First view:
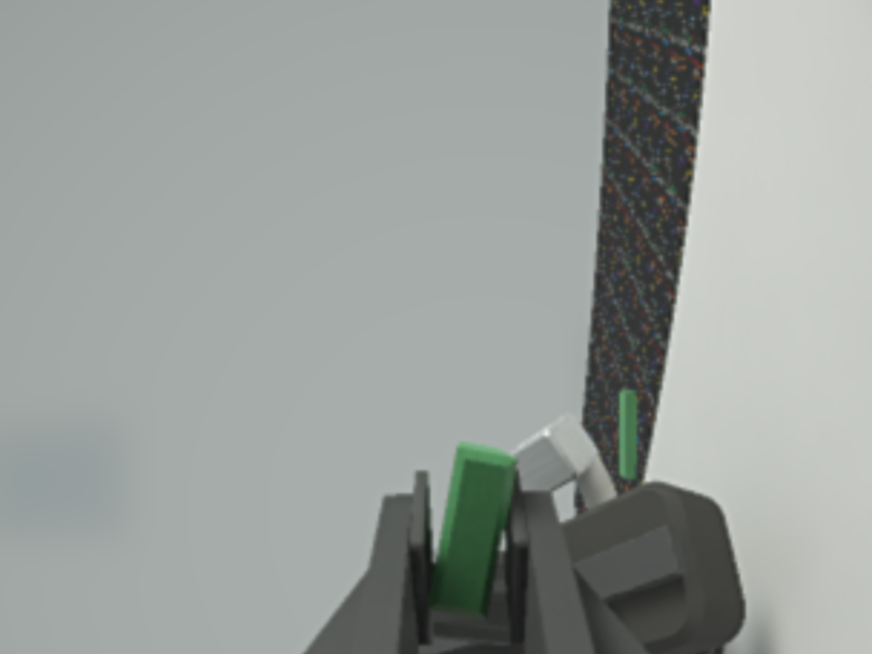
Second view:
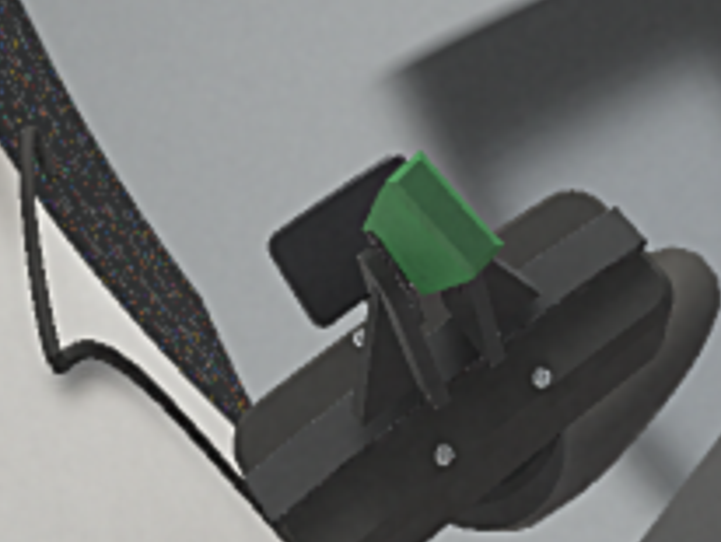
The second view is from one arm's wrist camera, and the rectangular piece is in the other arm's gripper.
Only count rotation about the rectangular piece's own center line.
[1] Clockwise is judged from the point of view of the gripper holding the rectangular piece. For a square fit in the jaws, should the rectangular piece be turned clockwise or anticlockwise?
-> anticlockwise
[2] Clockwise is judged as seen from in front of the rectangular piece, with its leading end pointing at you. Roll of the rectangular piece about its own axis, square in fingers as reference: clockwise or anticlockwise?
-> anticlockwise
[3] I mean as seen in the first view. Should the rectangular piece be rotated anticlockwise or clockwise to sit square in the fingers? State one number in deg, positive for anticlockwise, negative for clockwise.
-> 12
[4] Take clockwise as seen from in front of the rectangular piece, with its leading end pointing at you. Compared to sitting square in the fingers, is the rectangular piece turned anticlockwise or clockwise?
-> anticlockwise
